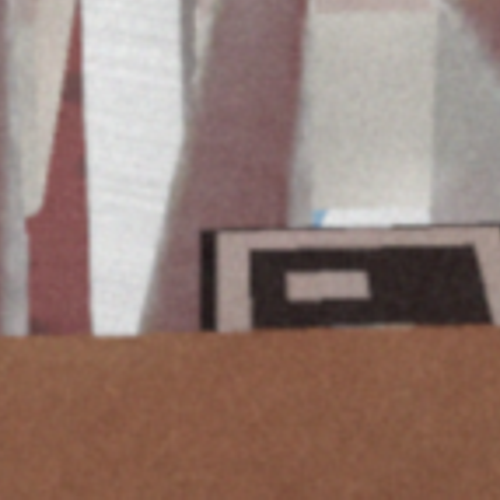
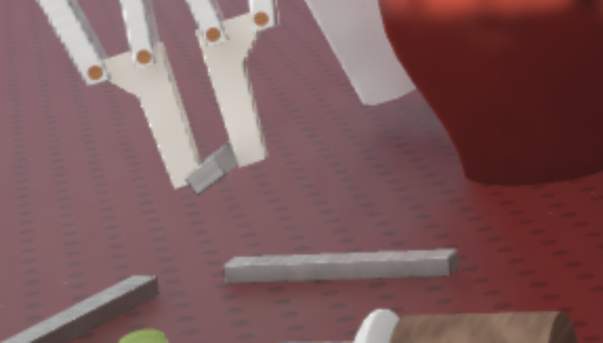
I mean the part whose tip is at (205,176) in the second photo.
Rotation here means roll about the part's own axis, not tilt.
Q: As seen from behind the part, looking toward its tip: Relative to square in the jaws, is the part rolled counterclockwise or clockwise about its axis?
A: clockwise
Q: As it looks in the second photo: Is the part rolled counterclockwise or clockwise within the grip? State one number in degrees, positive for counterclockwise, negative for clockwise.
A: +18.4
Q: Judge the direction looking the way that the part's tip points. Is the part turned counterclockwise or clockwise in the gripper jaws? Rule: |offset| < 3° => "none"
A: clockwise
